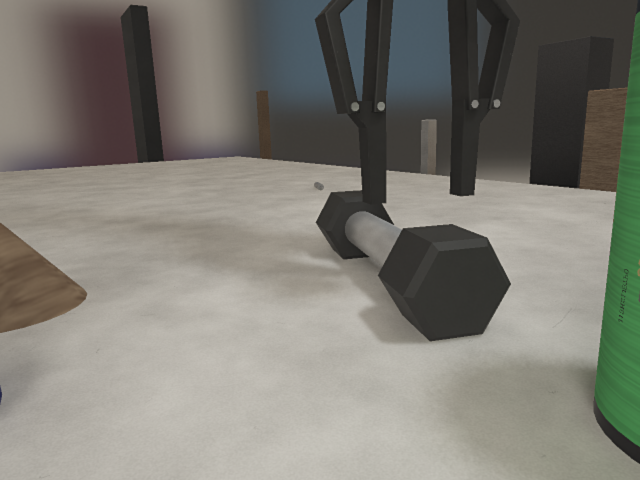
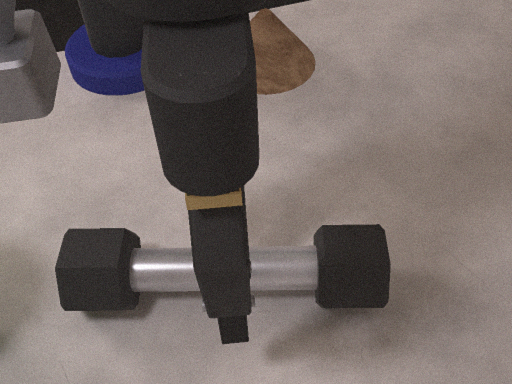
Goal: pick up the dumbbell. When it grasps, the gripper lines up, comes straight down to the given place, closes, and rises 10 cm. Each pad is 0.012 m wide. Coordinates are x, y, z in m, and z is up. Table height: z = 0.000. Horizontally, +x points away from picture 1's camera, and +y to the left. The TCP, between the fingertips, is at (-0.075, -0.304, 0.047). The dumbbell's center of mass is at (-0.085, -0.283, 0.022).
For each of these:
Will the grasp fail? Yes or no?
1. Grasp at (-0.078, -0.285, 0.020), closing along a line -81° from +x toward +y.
No
